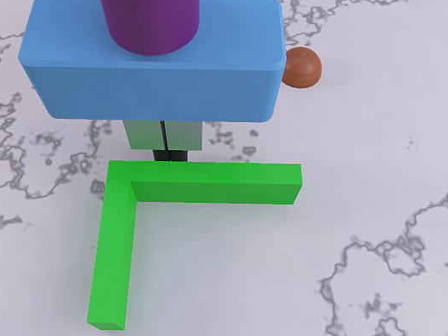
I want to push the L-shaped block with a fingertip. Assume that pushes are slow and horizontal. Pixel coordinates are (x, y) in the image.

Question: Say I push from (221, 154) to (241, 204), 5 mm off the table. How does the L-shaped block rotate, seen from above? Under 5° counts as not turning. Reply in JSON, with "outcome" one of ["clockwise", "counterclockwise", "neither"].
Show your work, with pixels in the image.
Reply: In the image, it goes mostly down.
The center of mass is at (169, 211). Projected to the push's height, it's at (170, 217).
The push's line passes right of the center of mass.
Pushing down, right of the center of mass, turns it clockwise.
Answer: {"outcome": "clockwise"}
